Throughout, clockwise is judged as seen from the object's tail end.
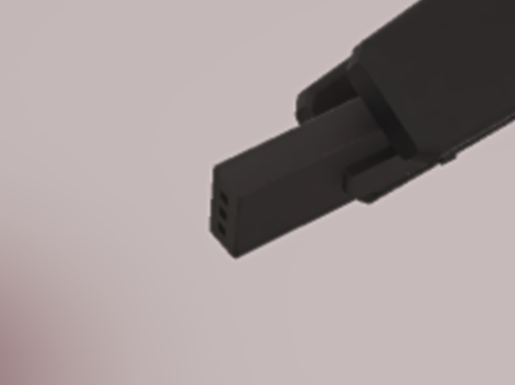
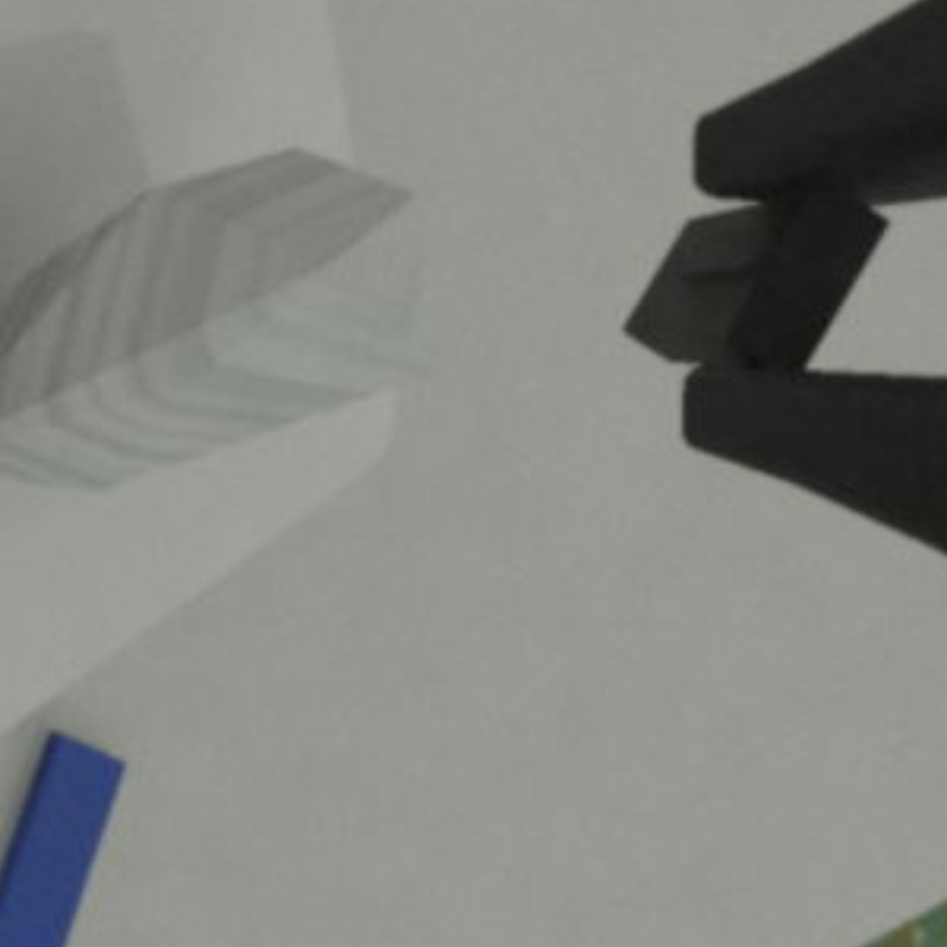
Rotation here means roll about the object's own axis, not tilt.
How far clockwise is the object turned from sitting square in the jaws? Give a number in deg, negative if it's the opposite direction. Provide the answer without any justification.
29
